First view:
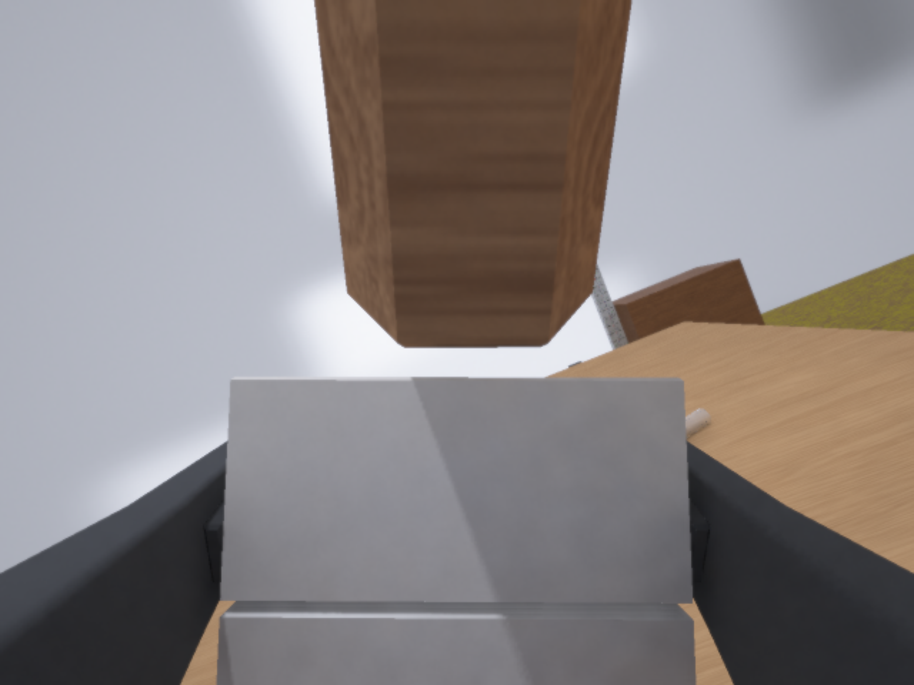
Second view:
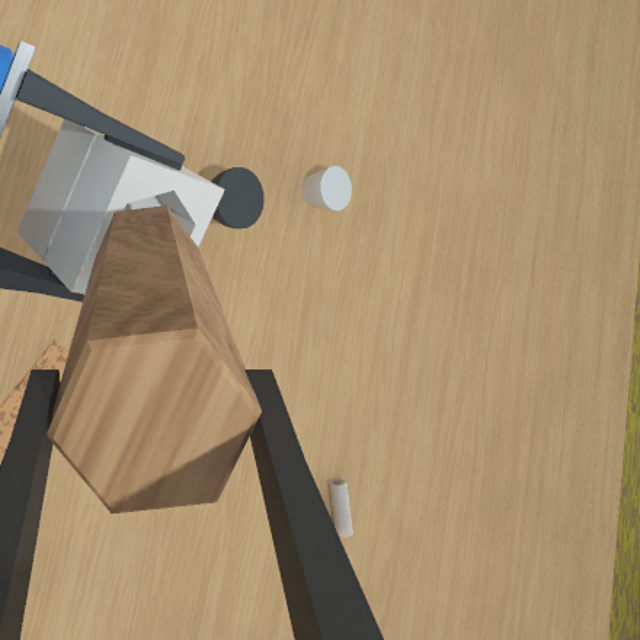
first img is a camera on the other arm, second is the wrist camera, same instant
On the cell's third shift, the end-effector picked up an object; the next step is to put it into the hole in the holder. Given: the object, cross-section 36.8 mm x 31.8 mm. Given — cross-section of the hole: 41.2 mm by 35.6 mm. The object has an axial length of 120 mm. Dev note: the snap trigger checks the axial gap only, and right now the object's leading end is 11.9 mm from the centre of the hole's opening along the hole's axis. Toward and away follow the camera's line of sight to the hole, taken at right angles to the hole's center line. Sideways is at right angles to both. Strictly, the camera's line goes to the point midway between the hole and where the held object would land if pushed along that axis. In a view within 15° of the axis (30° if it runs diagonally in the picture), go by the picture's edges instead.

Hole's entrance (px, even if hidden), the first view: (457, 381)
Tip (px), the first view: (469, 300)
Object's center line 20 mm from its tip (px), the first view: (471, 161)
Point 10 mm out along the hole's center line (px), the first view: (457, 322)
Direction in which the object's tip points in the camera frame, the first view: [0.00, 0.88, 0.48]
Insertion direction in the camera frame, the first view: [0.00, 1.00, -0.10]
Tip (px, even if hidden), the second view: (146, 251)
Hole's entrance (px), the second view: (151, 238)
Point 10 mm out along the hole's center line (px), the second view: (166, 249)
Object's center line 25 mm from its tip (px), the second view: (146, 270)
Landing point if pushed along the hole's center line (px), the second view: (129, 237)
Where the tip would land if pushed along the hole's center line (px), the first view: (469, 379)
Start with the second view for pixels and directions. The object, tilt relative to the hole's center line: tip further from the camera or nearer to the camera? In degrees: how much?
33° further
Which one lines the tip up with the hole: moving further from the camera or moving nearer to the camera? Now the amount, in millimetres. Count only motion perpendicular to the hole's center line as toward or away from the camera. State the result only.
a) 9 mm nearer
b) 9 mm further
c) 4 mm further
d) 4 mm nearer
b
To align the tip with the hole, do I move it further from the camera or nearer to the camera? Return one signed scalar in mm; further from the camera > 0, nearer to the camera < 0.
9
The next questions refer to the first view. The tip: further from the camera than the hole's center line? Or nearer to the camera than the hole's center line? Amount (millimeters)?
10 mm nearer
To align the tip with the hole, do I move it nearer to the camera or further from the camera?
Further
